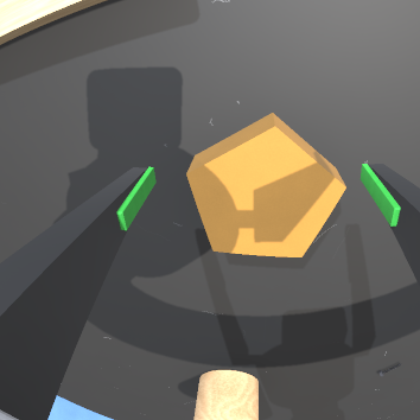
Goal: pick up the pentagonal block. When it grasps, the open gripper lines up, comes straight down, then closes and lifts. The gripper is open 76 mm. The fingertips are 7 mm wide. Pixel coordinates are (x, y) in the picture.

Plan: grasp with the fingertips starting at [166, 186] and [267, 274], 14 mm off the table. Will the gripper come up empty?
Yes
